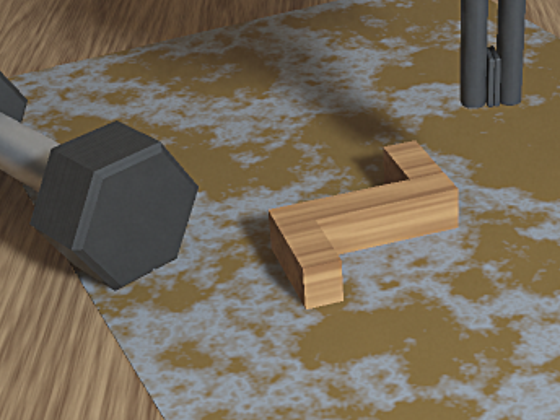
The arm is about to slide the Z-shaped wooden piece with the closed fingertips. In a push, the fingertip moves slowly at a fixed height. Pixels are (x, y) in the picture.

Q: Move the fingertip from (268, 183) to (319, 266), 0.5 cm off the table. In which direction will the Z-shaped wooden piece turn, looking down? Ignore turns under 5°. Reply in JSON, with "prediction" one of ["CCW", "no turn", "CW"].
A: {"prediction": "CCW"}
